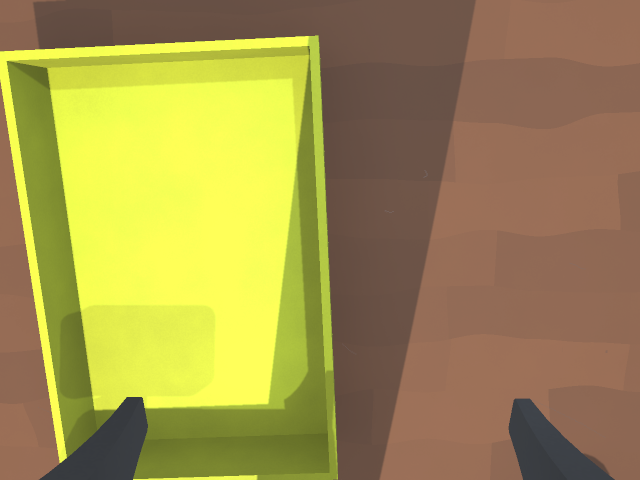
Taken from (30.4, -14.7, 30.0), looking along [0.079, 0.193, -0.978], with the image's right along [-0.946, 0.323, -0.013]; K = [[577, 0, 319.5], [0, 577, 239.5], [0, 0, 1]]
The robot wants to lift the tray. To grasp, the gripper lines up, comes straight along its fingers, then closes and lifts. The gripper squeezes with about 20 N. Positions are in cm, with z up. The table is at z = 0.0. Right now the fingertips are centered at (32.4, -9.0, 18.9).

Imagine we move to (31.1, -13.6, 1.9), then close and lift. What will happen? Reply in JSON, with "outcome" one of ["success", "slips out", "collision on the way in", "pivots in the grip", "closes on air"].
{"outcome": "success"}

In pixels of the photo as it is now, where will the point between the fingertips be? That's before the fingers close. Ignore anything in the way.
(320, 143)
